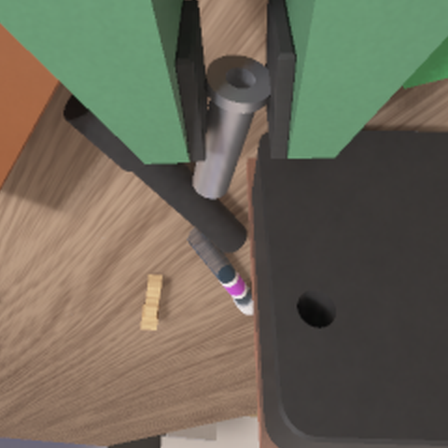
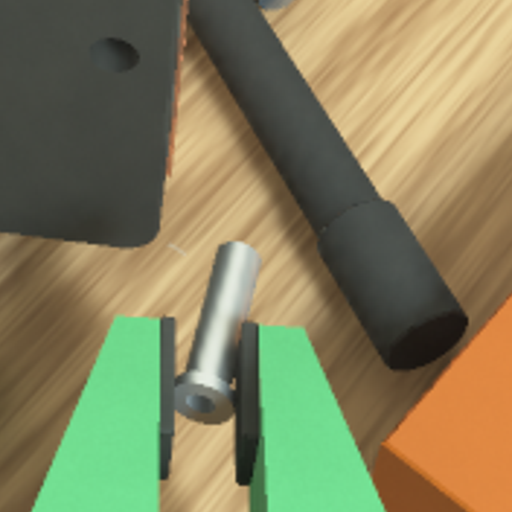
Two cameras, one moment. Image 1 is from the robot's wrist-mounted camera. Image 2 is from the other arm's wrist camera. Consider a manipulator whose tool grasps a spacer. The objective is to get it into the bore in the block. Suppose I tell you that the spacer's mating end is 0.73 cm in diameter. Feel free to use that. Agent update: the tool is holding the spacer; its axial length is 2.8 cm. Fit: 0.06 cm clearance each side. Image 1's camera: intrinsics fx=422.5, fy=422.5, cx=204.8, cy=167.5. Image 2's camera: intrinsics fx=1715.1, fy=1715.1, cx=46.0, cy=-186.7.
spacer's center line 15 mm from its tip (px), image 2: (219, 333)
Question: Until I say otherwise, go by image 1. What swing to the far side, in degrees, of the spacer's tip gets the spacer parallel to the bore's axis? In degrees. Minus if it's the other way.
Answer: -1.4
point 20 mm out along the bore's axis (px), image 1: (338, 268)
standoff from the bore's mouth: 26 mm
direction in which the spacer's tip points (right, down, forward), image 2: [0.28, -0.59, 0.76]
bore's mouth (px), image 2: (113, 55)
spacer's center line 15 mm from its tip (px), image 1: (224, 134)
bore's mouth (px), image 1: (316, 308)
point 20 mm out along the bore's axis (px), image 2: (98, 151)
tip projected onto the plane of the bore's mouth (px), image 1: (210, 245)
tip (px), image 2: (238, 256)
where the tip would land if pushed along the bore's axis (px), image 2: (248, 128)
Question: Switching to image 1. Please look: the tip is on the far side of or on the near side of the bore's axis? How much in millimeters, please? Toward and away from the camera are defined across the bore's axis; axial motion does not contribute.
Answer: 8 mm to the far side
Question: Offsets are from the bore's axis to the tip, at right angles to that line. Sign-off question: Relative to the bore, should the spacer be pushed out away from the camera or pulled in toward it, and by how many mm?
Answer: In toward the camera, 8 mm
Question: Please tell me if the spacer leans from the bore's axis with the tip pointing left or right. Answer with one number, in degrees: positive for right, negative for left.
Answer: -8.8
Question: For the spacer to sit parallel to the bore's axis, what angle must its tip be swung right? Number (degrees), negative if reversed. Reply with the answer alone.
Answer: 8.8
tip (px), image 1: (211, 182)
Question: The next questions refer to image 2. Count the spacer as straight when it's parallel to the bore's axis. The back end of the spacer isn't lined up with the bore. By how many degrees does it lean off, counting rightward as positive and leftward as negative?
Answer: -8.2°
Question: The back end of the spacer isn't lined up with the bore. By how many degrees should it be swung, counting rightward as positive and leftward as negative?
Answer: +8.2°
